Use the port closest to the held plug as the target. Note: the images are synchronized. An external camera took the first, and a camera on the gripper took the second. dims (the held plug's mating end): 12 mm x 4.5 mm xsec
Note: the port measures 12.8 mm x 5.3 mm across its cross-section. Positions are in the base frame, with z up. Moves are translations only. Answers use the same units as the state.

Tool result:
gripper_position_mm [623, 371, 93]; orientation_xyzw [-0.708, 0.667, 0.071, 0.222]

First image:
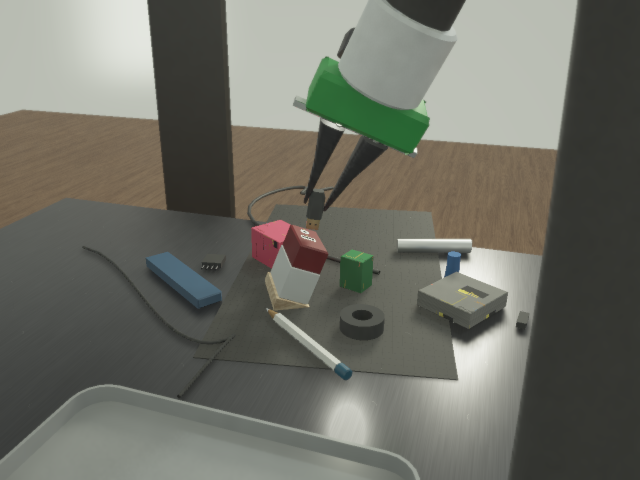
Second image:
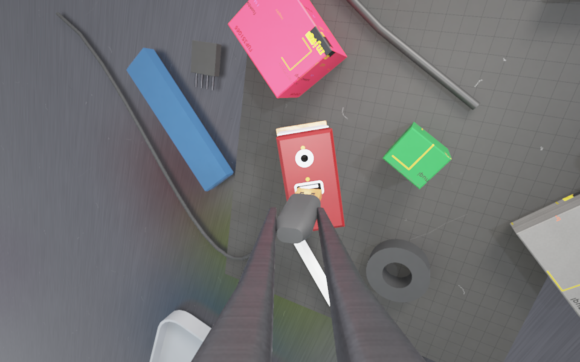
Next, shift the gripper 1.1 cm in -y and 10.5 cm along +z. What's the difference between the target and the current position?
[0, -11, 105]
